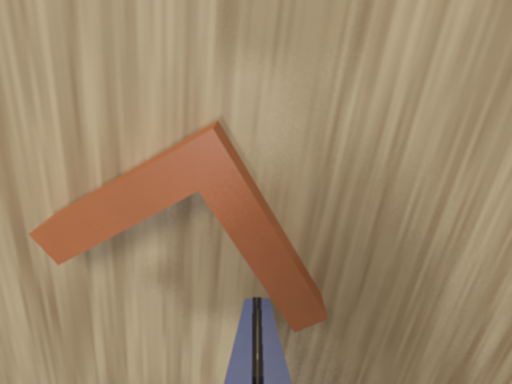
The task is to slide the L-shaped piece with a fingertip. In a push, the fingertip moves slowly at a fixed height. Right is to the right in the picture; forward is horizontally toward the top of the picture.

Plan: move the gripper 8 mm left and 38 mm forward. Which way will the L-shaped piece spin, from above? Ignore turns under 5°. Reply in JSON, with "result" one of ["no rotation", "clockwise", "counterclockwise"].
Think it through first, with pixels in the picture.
The push goes from (256, 305) to (235, 223).
In the picture, it goes mostly up.
The center of mass is at (203, 222).
The push's line passes right of the center of mass.
Pushing up, right of the center of mass, turns it counterclockwise.
Answer: {"result": "counterclockwise"}
